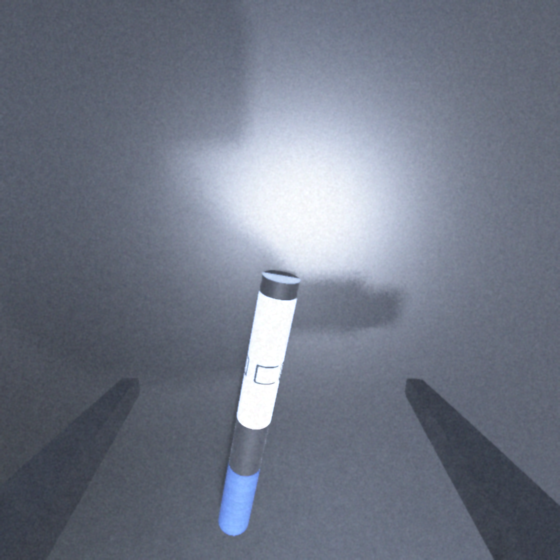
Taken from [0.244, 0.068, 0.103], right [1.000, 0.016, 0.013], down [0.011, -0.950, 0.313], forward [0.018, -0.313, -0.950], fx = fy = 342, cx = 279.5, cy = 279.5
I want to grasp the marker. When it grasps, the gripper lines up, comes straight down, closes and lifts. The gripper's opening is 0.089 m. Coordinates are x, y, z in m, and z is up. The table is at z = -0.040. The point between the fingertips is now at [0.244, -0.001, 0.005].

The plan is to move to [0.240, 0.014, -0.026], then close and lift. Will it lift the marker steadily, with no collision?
No

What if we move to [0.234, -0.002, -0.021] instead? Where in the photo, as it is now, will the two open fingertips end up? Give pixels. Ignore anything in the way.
[140, 346] and [358, 347]

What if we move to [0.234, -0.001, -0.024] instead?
[142, 341] and [356, 342]

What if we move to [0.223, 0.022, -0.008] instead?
[86, 303] and [341, 305]
